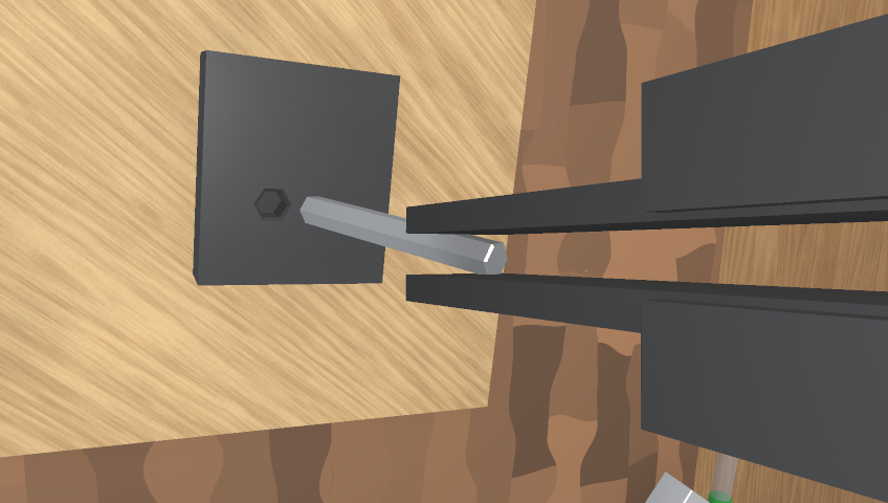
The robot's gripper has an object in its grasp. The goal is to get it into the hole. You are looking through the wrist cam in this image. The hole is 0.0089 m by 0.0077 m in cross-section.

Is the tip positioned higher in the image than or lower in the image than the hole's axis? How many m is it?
Higher, 0.0012 m
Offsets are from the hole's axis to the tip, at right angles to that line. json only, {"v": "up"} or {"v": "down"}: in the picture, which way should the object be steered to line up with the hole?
{"v": "down"}
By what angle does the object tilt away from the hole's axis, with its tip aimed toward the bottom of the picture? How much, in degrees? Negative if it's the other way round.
-2.9
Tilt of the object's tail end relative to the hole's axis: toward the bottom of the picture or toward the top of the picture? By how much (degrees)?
Down, 2.9 degrees
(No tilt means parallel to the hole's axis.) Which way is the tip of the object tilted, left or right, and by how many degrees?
Left, 22.0 degrees
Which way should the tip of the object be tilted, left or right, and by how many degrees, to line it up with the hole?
Right, 22.0 degrees
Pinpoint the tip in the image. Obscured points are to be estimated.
(311, 209)
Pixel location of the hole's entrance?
(273, 204)
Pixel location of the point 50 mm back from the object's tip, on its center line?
(446, 246)
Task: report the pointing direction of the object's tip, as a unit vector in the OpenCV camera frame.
[-0.74, -0.21, 0.64]
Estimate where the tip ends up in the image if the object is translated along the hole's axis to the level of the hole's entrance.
(294, 199)
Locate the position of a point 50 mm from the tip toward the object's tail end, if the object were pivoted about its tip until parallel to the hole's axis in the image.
(373, 246)
